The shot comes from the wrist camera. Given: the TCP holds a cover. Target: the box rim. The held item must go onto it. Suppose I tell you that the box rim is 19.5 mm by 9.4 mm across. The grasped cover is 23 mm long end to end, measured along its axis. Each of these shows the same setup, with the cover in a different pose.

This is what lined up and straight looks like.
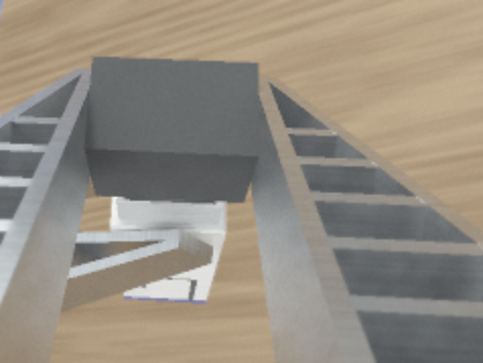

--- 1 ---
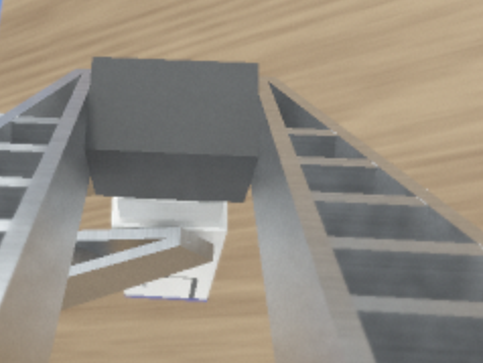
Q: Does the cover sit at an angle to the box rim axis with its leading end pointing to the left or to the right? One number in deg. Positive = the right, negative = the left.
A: 0

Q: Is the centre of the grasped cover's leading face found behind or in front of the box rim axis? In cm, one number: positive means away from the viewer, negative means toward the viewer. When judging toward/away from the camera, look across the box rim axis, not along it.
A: 0.0
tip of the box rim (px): x=170, y=178

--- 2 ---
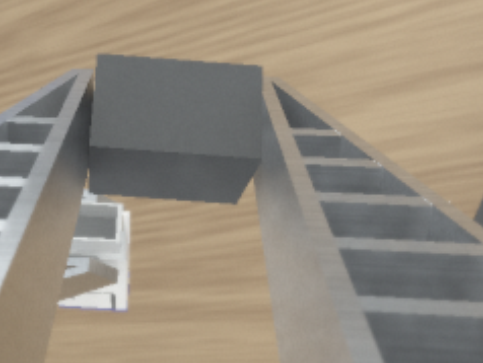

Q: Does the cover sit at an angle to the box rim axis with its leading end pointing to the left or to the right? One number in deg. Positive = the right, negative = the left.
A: -3

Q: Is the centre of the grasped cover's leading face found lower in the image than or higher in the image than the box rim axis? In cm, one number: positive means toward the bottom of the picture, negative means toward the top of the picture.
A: 0.5
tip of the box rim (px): x=81, y=220

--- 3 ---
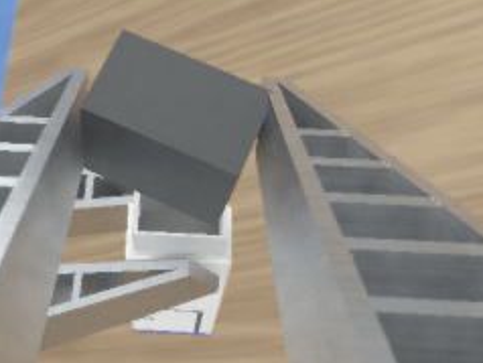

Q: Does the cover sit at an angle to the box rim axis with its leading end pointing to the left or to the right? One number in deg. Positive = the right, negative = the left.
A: -4

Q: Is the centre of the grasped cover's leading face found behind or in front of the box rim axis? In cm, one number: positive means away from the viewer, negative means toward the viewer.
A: -0.1
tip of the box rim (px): x=180, y=213

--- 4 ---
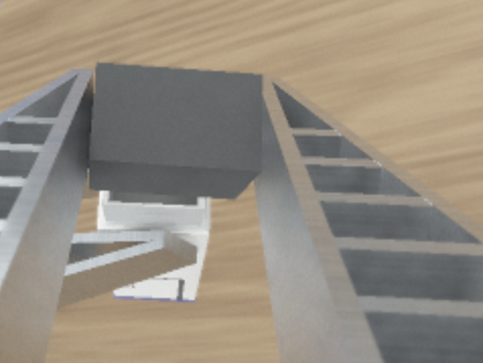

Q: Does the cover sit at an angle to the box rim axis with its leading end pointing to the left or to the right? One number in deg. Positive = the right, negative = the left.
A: -5

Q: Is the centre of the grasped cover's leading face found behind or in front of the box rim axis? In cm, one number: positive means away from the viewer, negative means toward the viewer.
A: 0.0
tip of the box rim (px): x=154, y=182
